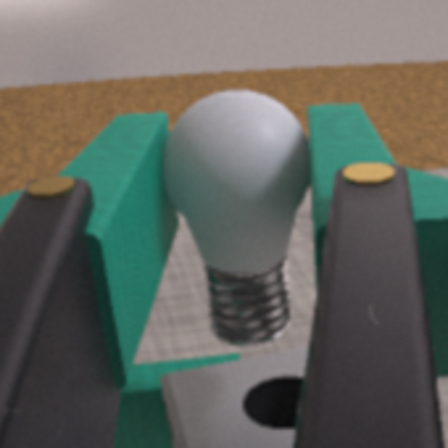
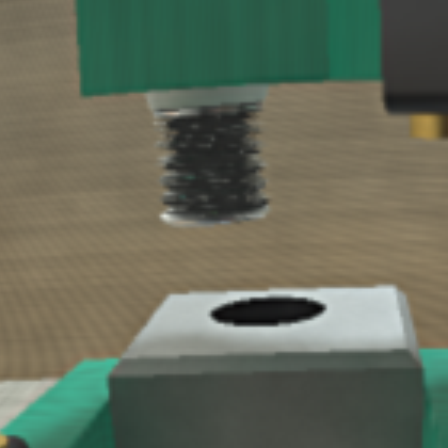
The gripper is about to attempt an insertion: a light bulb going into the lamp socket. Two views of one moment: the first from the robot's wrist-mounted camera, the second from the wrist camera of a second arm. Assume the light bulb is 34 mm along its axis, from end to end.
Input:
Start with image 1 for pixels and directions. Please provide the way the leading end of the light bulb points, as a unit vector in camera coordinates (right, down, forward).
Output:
[0.04, 0.95, 0.32]
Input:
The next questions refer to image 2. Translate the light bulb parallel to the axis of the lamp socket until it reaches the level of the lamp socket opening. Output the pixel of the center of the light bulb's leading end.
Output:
(222, 320)
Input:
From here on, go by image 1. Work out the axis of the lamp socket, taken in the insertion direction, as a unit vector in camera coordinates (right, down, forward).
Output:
[0.04, 0.94, 0.34]
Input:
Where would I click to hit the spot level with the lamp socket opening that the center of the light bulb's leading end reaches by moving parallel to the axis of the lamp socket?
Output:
(256, 388)
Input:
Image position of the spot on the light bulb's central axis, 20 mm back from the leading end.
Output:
(239, 198)
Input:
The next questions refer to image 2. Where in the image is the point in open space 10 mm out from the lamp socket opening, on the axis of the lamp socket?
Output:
(263, 222)
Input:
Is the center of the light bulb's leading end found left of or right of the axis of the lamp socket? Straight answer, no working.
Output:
left
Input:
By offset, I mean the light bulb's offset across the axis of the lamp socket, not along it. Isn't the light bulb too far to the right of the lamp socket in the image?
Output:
No
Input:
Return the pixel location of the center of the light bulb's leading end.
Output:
(216, 217)
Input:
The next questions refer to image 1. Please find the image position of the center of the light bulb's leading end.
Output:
(250, 326)
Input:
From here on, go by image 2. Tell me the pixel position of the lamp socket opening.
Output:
(267, 310)
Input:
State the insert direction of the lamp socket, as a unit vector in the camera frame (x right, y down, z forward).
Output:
[0.03, 0.93, 0.37]
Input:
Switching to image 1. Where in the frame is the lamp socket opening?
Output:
(286, 401)
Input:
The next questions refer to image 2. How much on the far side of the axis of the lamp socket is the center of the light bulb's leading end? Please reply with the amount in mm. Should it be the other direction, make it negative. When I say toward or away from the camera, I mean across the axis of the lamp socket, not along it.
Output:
-3
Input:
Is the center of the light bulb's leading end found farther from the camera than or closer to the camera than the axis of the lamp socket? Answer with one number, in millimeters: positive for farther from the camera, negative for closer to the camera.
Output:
-3
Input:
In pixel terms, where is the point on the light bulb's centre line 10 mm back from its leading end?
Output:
(209, 123)
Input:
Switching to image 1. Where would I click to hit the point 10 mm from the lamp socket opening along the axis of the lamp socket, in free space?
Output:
(282, 346)
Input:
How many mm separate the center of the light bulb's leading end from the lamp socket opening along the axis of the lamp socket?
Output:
11 mm
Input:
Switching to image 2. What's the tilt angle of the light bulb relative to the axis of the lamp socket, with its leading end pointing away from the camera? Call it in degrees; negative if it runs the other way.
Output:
0
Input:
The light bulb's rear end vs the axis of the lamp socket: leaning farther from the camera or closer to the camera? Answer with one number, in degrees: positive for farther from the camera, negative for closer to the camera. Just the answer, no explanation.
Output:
0
